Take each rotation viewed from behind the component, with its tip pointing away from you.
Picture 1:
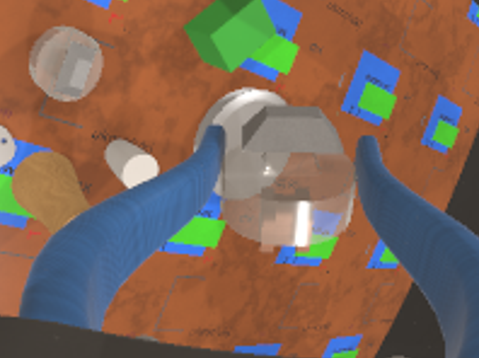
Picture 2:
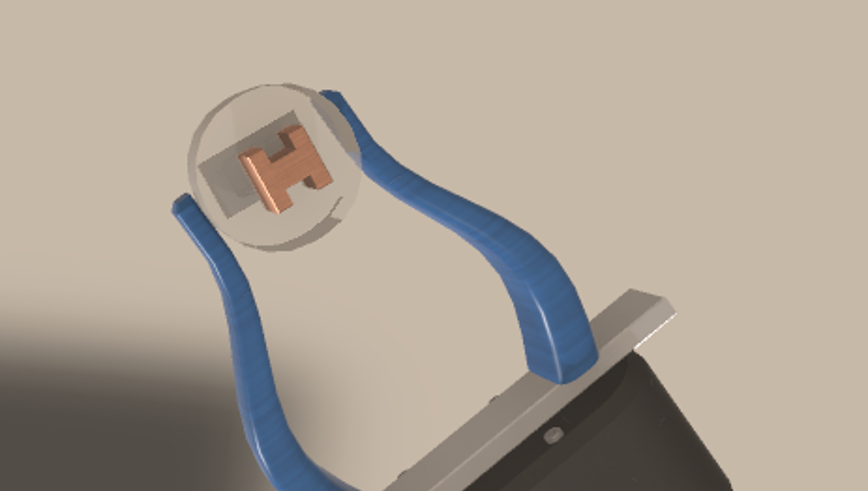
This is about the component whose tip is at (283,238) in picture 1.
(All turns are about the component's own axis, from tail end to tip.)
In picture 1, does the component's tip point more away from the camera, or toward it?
Away

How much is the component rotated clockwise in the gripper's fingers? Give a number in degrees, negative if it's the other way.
-7

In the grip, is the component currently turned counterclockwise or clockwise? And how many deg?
Counterclockwise, 7°
